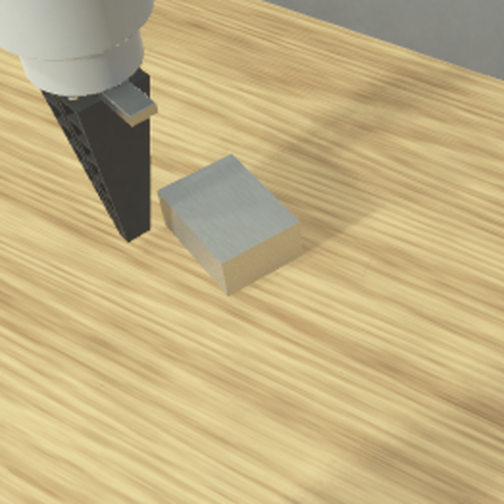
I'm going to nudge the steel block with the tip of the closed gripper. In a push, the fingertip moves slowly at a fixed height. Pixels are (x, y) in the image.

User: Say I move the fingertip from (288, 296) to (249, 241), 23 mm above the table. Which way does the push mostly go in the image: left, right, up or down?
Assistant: up

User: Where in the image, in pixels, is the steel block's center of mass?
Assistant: (230, 223)

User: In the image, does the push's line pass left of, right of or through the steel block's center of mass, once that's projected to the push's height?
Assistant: Through it

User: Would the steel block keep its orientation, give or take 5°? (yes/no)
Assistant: yes
